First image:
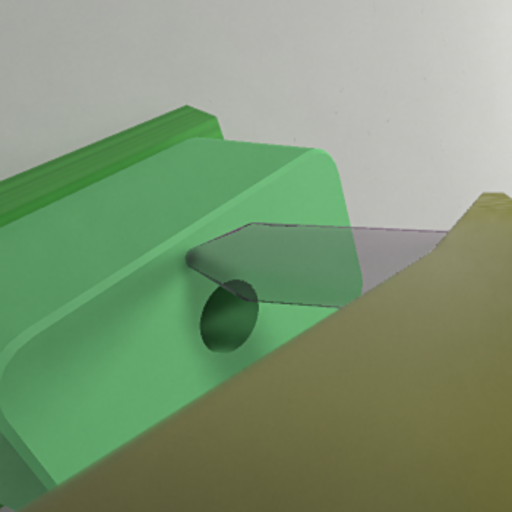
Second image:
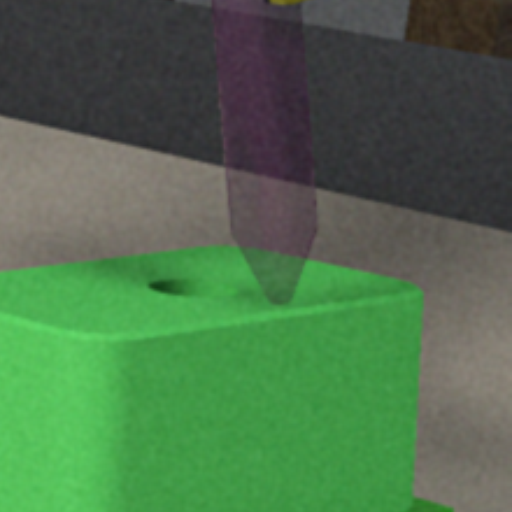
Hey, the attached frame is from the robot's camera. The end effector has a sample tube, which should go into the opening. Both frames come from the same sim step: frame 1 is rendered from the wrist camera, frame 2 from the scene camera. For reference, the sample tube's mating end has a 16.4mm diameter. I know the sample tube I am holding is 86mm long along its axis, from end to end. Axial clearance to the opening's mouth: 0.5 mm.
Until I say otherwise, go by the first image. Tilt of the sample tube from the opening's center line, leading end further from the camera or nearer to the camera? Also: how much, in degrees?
Nearer, 7°

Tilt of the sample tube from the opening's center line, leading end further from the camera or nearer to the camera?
Nearer

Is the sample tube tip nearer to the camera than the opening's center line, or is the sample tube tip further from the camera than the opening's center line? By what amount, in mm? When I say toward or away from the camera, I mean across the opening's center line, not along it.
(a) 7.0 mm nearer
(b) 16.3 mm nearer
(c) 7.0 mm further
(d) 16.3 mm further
b

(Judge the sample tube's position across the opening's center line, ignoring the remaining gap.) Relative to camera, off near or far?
Near

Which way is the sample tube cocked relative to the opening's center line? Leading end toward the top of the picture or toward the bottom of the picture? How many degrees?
Down, 7°

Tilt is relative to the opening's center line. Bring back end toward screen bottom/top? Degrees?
Toward screen bottom, 7°
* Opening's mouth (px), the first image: (231, 316)
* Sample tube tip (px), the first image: (192, 257)
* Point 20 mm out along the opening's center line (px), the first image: (299, 333)
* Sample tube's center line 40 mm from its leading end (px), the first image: (367, 268)
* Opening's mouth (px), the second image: (193, 288)
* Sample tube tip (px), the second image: (279, 301)
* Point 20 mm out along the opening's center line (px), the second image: (197, 190)
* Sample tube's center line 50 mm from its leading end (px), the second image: (260, 55)
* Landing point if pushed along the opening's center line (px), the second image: (279, 303)
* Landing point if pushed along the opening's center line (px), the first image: (190, 257)
